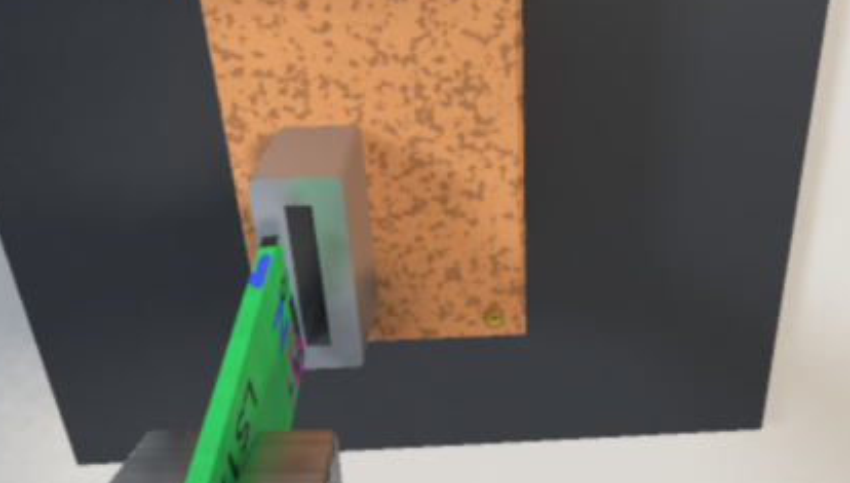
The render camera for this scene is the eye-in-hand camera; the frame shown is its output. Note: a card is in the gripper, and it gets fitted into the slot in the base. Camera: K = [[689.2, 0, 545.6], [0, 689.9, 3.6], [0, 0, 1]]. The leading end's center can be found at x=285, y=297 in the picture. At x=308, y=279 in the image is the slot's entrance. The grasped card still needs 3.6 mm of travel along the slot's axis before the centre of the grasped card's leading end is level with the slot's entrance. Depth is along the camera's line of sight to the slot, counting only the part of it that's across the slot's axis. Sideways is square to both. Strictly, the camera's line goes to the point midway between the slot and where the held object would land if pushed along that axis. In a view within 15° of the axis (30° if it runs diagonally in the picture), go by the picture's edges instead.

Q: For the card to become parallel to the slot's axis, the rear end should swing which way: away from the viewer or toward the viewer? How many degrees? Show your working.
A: If it were straight, the card would be seen about 46° from end-on
It's seen about 50° from end-on
Its rear end leans 50 - 46 = 4° away from the viewer, so its leading end points toward the viewer
So: 4 deg toward
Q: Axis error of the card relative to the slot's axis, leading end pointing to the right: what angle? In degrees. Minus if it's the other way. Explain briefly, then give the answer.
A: Leading end at x=285, y=297
20 mm back along its center line: x=249, y=441
If it were straight, that would be at x=233, y=430
The difference has a component of 19.7 px to the right
At about 8.99 px/mm, that's 19.7 / 8.99 = 2.2 mm
Its rear end leans asin(2.2 / 20) = 6° that way, so its leading end points to the left
So: -6
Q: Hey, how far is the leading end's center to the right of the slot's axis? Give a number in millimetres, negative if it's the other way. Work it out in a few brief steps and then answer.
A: Leading end at x=285, y=297, slot at x=308, y=279
Gap along the axis ≈ 3.6 mm
Pushed straight in, it lands at x=292, y=279
Its miss has a component of 15.0 px to the left
Scale that way ≈ 7.02 px/mm
Offset = 15.0 / 7.02 = 2.1 mm
So: -2.1
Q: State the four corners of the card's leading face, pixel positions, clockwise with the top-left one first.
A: x=262, y=235, x=279, y=234, x=305, y=353, x=290, y=355
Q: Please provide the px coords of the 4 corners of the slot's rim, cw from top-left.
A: x=283, y=205, x=311, y=205, x=331, y=345, x=306, y=346
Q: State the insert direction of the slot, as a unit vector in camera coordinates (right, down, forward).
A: [-0.06, -0.35, 0.93]
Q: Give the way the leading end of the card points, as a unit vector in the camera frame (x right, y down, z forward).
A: [-0.13, -0.45, 0.88]
